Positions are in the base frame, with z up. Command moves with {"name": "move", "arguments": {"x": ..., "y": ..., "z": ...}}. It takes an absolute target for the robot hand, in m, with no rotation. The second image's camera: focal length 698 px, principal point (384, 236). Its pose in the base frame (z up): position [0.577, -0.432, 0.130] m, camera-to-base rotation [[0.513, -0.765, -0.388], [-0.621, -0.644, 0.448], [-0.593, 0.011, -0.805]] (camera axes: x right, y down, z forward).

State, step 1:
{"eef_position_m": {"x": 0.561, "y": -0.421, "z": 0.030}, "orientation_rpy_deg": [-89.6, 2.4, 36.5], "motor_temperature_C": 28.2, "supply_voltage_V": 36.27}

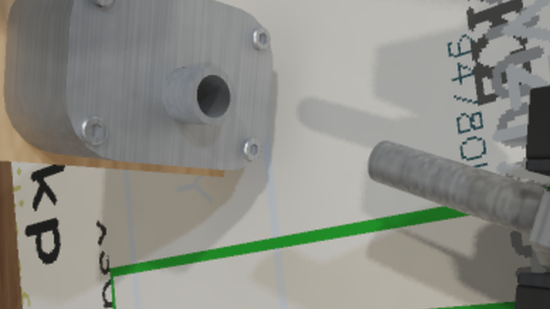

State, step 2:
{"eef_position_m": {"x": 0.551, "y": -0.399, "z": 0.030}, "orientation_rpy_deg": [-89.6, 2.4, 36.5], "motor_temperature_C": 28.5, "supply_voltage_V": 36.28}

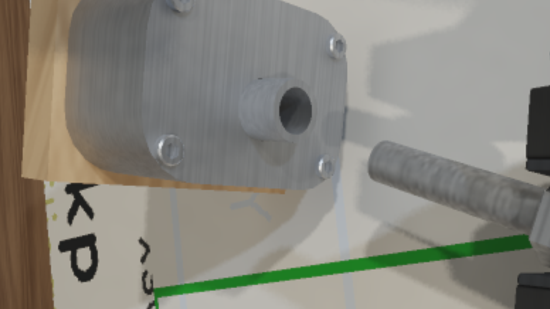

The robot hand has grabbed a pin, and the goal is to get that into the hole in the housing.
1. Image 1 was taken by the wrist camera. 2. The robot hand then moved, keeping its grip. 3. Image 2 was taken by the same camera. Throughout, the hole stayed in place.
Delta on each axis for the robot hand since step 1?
{"x": -0.010, "y": 0.022, "z": 0.000}
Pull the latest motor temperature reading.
28.5 C
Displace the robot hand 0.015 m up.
{"name": "move", "arguments": {"x": 0.551, "y": -0.399, "z": 0.045}}
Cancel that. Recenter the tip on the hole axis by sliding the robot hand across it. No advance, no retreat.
{"name": "move", "arguments": {"x": 0.558, "y": -0.395, "z": 0.034}}
